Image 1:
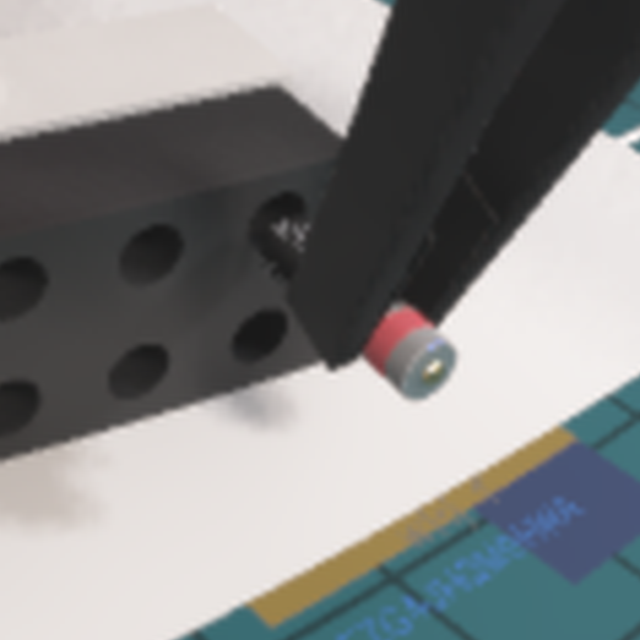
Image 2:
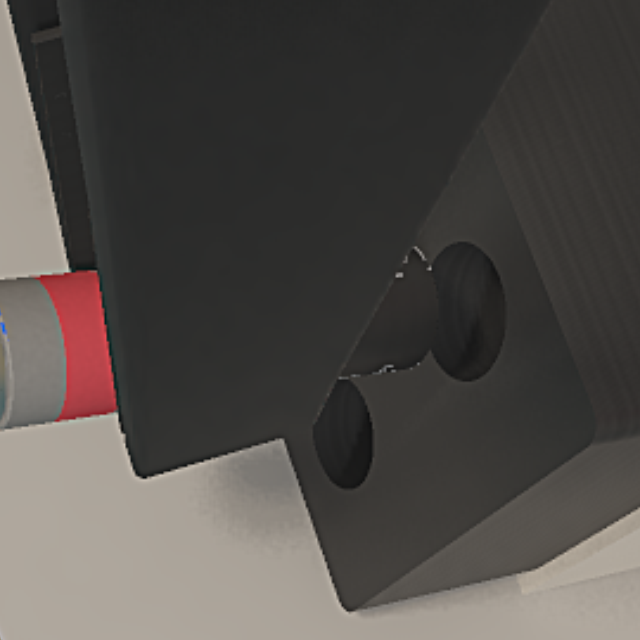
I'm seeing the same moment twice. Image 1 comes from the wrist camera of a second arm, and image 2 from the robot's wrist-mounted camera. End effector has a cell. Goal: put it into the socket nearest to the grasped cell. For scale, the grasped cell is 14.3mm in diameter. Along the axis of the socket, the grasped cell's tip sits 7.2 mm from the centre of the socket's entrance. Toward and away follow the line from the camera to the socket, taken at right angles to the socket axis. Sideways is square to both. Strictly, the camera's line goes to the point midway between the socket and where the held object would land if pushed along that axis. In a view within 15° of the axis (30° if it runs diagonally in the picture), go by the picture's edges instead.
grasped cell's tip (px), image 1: [287, 243]
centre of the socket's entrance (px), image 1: [277, 222]
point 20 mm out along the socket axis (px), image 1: [329, 271]
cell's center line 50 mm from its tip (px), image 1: [431, 372]
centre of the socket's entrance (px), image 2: [462, 312]
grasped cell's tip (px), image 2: [402, 305]
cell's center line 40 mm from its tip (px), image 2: [77, 346]
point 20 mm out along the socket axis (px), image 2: [312, 332]
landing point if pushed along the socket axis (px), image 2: [454, 298]
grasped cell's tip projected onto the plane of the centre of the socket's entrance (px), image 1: [269, 226]

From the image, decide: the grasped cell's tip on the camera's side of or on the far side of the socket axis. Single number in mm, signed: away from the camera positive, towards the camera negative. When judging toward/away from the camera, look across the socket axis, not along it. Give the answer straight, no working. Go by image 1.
-1.1

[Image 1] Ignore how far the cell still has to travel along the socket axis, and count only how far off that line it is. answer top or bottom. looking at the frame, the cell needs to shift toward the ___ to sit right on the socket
top

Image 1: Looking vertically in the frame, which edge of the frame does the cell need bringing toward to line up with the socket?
The top edge

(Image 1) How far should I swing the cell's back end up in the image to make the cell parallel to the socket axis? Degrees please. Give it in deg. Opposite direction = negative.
-1
